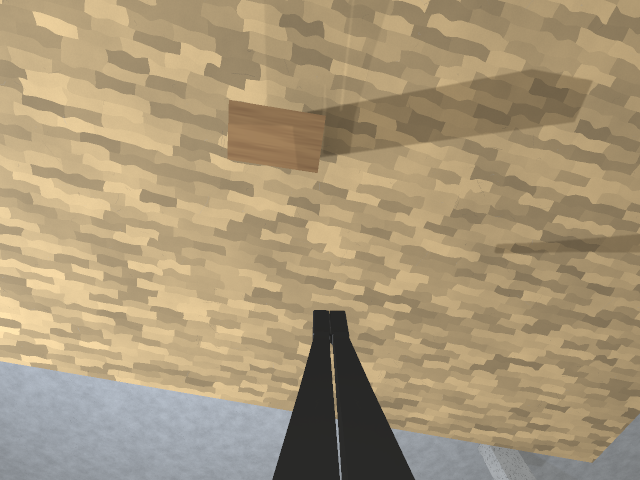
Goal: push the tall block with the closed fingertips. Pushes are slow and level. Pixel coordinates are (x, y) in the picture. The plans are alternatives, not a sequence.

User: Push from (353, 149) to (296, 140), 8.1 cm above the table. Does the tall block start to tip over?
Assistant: Yes.

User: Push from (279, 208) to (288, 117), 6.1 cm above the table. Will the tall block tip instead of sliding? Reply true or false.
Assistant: true
